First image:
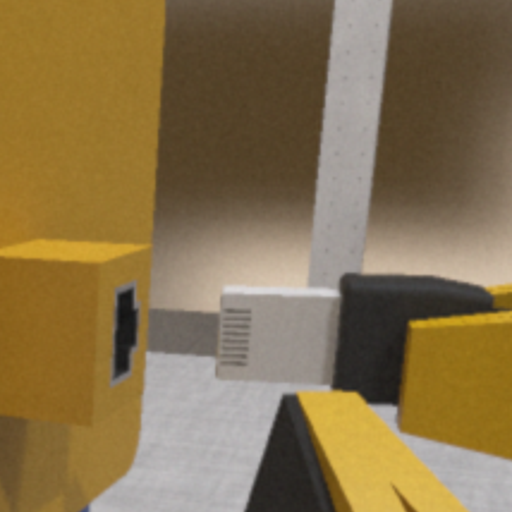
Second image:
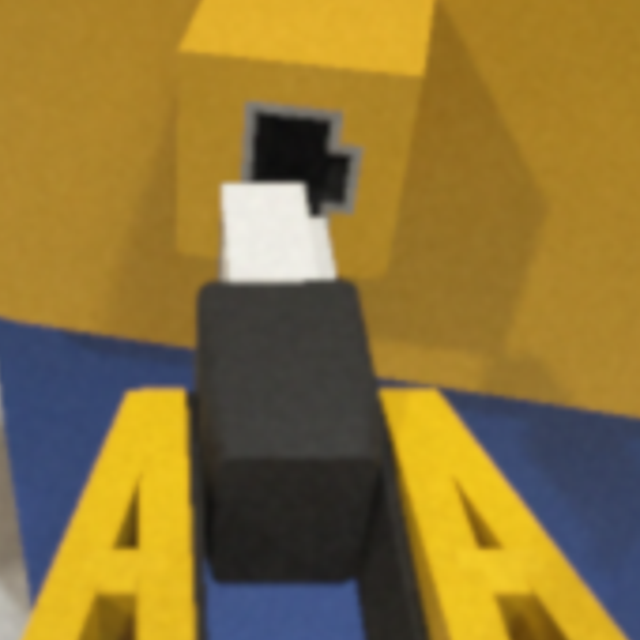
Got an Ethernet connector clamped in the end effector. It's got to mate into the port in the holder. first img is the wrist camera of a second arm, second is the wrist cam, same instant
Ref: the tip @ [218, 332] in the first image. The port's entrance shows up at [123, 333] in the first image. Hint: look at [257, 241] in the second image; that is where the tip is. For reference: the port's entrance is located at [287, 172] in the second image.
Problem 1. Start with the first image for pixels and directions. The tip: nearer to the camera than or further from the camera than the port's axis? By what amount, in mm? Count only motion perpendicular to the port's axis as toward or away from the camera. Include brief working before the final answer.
The first image: tip at [218, 332], port at [123, 333]
The second image: tip at [257, 241], port at [287, 172]
Let g be the gap along the axis, d the offset away from the first image's camera, and s the offset downward in the first image
s ≈ -1.3 mm
In the first image it looks 12.5 mm out along the axis: 0.95 g + 0.32 d = 12.5
In the second image it looks -0.9 mm across the axis (right is positive): 1.0 d - 0.04 s = -0.9
Solving: g = 13.5 mm, d = -1.0 mm
Final answer: 1.0 mm nearer

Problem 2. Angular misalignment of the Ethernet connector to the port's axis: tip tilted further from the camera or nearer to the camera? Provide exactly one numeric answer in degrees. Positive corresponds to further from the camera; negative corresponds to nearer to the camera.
-13

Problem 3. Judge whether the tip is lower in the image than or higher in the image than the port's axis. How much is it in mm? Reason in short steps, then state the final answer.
Tip at [218, 332], port at [123, 333]
Gap along the axis ≈ 13.6 mm
Pushed straight in, it lands at [122, 323]
Its miss has a component of 9.5 px toward the top of the picture
Scale that way ≈ 7.14 px/mm
Offset = 9.5 / 7.14 = 1.3 mm
Final answer: 1.3 mm higher

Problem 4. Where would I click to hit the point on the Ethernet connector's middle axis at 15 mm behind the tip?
[336, 336]

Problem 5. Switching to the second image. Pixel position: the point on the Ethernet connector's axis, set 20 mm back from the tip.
[275, 400]

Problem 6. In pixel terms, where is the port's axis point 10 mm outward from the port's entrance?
[271, 232]

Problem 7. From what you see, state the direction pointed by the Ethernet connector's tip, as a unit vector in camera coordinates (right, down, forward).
[0.00, -0.73, 0.69]

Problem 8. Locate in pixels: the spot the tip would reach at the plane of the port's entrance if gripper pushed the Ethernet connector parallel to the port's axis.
[281, 158]
